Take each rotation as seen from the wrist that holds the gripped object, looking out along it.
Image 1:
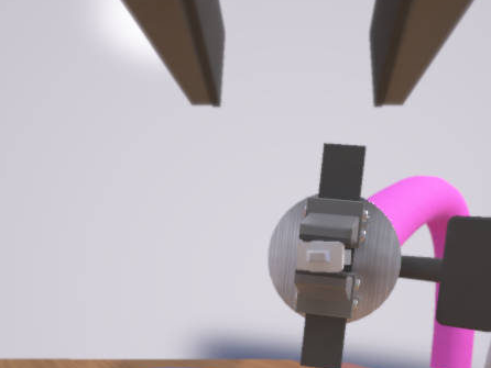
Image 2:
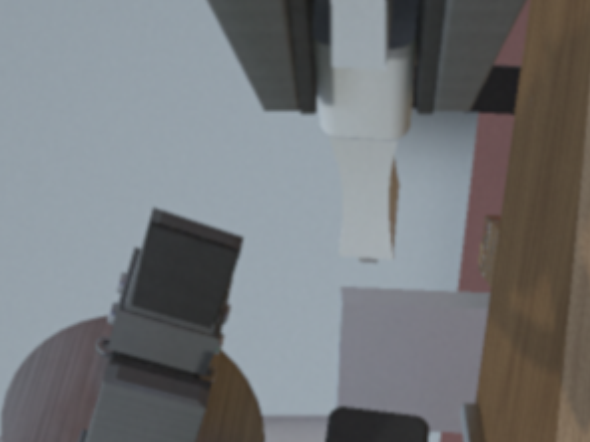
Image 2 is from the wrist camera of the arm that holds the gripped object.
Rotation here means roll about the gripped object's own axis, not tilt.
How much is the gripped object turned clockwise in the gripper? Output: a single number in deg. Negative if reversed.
5
